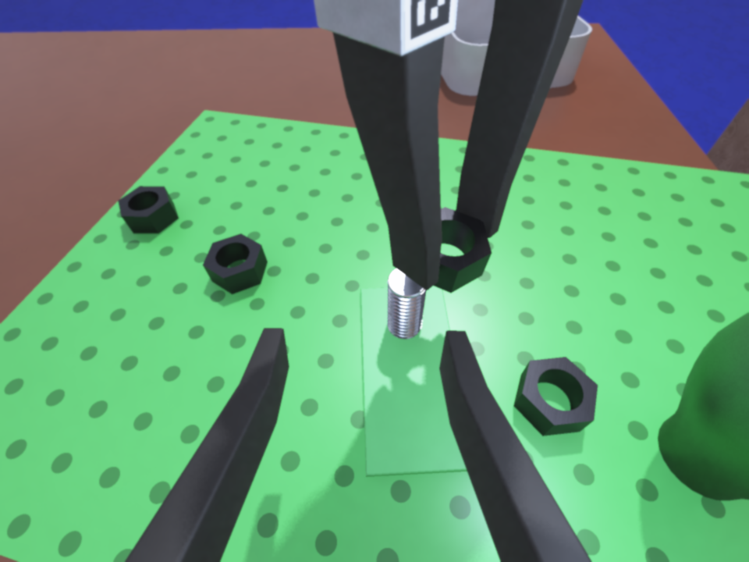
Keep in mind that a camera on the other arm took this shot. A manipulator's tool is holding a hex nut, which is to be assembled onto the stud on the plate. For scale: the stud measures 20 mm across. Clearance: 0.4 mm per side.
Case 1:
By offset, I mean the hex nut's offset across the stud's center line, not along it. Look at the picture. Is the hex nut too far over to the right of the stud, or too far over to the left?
right

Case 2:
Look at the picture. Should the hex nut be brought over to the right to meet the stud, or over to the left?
left

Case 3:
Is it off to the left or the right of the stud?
right

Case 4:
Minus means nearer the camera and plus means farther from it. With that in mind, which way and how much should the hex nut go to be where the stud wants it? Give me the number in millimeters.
-6.2 mm

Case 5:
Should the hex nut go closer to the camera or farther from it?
Closer

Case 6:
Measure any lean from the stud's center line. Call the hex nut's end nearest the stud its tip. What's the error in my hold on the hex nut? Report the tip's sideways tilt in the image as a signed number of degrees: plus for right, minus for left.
-3.2°

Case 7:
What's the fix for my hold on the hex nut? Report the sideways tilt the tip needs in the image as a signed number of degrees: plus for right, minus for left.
3.2°

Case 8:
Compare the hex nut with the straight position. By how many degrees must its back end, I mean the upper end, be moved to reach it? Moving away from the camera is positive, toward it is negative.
+2.5°
